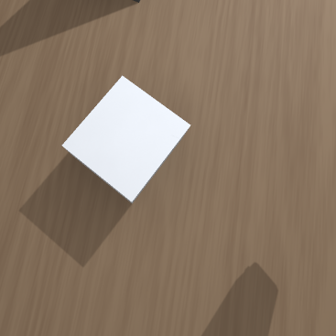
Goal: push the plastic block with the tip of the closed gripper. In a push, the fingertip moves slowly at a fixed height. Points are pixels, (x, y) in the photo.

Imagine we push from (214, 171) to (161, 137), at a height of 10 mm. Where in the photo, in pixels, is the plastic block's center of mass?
(127, 141)

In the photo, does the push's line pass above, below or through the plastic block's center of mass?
Above it

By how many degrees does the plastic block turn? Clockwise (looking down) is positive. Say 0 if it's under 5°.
-15
